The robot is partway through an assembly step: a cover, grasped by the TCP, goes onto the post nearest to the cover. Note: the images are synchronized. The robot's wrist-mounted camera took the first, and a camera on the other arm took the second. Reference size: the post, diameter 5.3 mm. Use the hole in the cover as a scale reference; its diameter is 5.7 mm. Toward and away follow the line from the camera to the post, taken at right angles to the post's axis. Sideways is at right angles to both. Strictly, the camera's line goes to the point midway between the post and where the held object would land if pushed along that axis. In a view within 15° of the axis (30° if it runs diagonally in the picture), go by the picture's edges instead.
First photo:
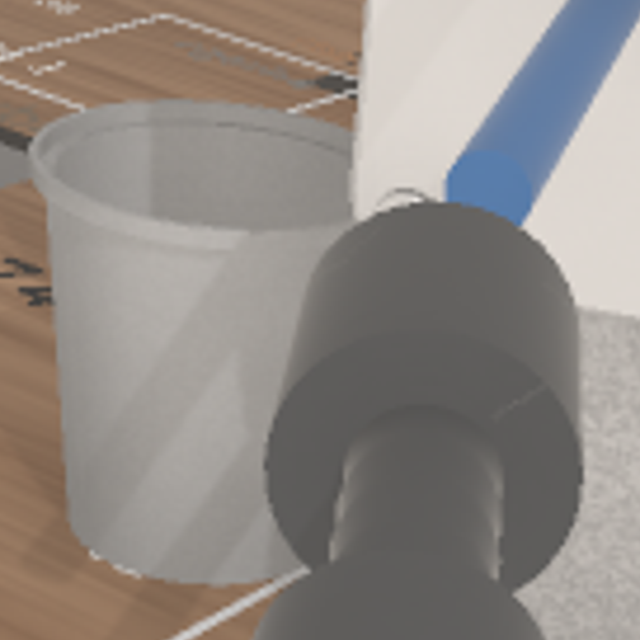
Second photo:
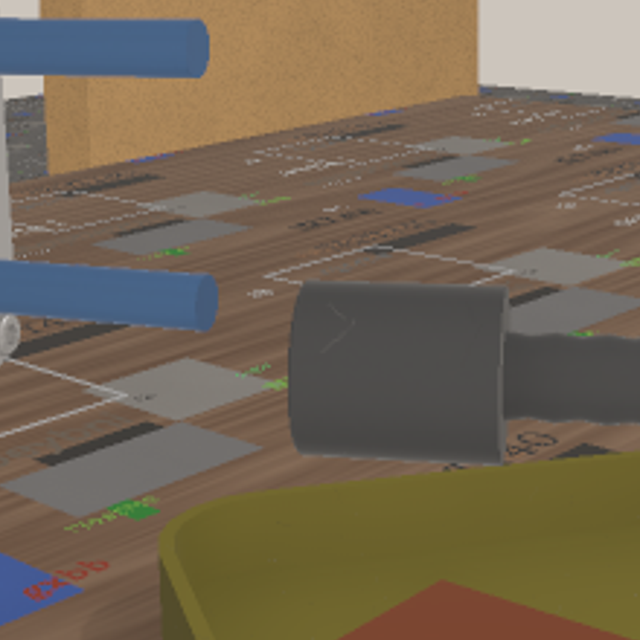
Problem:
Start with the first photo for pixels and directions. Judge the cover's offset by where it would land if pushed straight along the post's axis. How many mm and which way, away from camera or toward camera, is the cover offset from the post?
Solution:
4.9 mm away from the camera.
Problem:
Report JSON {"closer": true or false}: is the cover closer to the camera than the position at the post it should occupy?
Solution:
{"closer": false}
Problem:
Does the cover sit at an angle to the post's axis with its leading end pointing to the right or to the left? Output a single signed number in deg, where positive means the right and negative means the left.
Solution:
-9
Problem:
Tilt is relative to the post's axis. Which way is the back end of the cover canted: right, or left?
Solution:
It's canted right.
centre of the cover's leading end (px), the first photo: (439, 335)
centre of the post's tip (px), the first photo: (488, 194)
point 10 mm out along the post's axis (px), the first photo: (452, 251)
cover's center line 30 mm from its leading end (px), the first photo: (410, 598)
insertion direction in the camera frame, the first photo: [0.19, -0.52, 0.83]
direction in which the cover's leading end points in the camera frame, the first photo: [0.02, -0.55, 0.83]
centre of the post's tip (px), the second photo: (207, 302)
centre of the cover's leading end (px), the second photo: (303, 367)
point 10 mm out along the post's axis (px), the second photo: (309, 311)
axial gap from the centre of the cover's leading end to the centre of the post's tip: 9.4 mm
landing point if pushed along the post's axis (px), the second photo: (207, 358)
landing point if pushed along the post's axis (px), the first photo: (473, 277)
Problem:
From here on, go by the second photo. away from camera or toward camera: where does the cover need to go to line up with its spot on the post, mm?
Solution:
toward camera, 1.3 mm
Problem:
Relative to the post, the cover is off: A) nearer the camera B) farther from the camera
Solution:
B
